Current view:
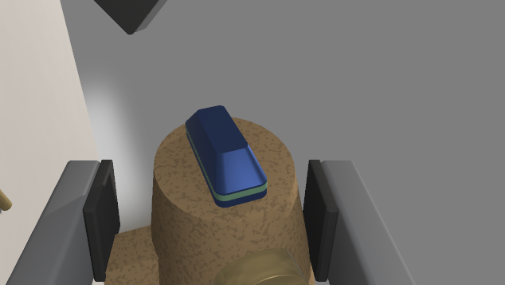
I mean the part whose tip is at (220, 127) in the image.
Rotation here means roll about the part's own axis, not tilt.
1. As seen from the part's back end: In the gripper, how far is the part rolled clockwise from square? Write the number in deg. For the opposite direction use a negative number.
16

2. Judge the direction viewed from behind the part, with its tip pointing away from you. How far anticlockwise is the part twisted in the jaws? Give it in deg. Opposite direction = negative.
-16
